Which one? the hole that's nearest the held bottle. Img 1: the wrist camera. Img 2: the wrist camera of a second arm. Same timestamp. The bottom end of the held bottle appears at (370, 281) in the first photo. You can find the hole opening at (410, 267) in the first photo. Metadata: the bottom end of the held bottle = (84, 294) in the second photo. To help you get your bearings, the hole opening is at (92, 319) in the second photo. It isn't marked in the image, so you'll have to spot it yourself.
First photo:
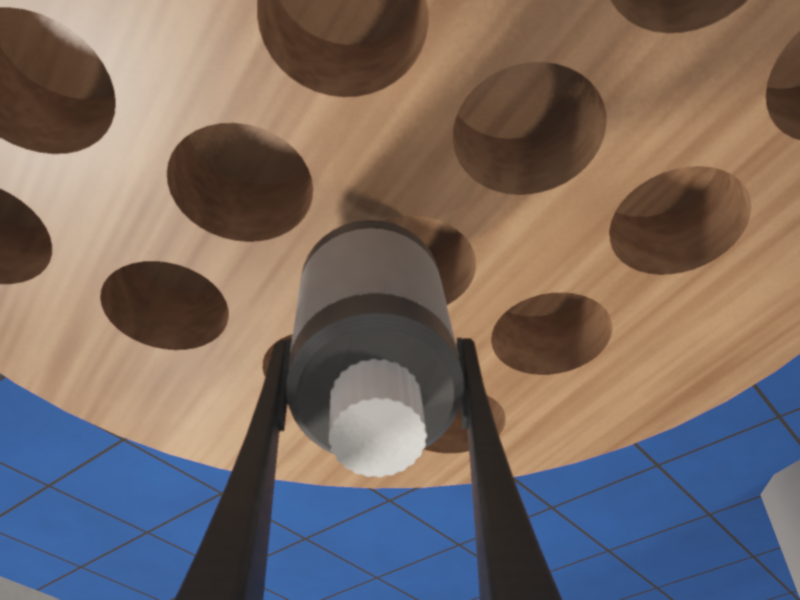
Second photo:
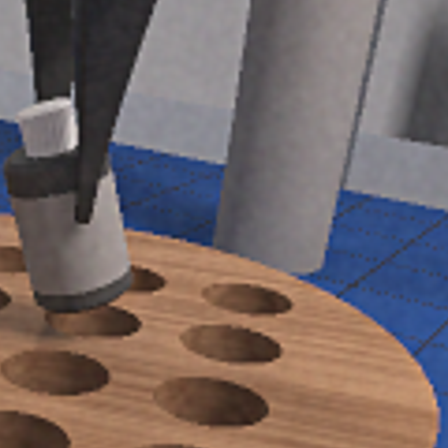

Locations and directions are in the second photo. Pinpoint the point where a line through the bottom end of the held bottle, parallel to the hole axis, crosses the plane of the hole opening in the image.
(80, 331)
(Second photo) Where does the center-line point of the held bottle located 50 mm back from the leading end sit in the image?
(51, 141)
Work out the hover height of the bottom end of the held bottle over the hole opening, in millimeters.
13.0 mm
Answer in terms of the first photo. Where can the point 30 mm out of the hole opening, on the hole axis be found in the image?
(412, 356)
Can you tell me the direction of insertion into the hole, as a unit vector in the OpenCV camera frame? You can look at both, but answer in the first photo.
[-0.01, -0.70, 0.72]
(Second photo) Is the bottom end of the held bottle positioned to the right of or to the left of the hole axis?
Left
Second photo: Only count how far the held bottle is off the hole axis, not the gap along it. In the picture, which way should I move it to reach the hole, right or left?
right
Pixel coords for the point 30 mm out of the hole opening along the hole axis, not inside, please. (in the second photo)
(102, 233)
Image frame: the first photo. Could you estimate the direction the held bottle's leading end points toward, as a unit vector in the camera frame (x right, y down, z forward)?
[-0.05, -0.45, 0.89]
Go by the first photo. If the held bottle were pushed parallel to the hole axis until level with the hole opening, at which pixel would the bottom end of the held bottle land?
(371, 245)
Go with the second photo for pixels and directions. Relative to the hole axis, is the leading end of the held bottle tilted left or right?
Right
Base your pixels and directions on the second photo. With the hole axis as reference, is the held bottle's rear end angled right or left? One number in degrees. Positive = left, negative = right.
17
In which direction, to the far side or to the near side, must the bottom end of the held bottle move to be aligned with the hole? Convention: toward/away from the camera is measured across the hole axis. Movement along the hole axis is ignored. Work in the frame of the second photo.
Far side
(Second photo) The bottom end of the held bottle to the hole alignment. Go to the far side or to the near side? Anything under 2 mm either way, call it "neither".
Far side
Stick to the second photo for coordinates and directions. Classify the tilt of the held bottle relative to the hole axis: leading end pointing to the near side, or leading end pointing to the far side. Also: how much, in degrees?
Far side, 4°
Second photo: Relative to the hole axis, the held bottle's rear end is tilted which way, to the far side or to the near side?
Near side
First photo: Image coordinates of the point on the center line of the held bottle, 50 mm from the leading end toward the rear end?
(376, 403)
